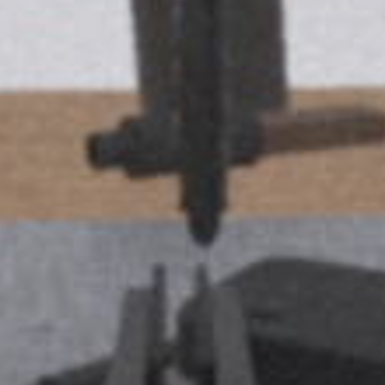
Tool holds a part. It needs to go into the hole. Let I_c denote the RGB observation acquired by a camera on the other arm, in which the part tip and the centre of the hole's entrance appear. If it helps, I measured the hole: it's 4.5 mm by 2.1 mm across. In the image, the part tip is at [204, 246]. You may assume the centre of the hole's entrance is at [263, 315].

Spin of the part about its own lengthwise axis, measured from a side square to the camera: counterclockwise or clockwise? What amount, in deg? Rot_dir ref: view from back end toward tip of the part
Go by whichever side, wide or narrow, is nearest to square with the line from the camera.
Can't tell exactly from this view: somewhere between 66° clockwise and 14° clockwise. A closer look or another angle would help.

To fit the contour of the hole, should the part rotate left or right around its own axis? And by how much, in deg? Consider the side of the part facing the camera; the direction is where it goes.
Can't tell exactly from this view: probably between 42° left and 10° right. A closer look or another angle would help.

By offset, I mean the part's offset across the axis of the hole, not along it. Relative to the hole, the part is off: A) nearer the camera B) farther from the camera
B

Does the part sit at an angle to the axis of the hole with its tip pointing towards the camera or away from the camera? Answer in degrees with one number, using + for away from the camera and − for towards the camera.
-3

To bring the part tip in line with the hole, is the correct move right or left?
Right

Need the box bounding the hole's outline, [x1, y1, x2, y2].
[243, 309, 283, 321]

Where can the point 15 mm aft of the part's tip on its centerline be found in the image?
[203, 127]

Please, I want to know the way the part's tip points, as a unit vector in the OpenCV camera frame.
[0.01, 0.95, 0.30]

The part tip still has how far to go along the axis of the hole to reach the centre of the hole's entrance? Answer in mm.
7.8 mm

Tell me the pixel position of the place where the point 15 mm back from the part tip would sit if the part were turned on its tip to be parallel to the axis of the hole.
[205, 128]

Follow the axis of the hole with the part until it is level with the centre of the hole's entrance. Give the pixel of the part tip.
[203, 305]

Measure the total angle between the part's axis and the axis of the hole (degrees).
4
